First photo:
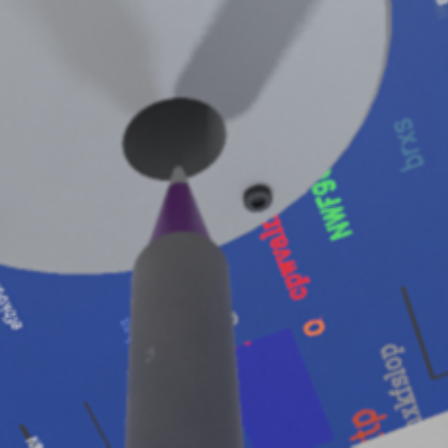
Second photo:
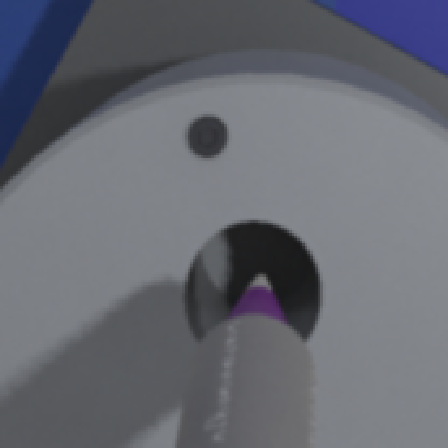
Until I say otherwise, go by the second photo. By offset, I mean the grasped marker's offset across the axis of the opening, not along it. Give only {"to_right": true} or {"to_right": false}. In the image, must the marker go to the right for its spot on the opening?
{"to_right": false}

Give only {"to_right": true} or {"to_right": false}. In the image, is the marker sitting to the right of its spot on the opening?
{"to_right": true}

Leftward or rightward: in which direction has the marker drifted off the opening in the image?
Rightward

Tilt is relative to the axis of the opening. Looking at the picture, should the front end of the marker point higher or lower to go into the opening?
lower

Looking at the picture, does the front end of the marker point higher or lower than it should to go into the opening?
higher

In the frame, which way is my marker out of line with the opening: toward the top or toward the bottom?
top

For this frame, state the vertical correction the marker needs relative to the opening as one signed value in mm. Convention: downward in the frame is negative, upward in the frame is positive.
-2.6 mm
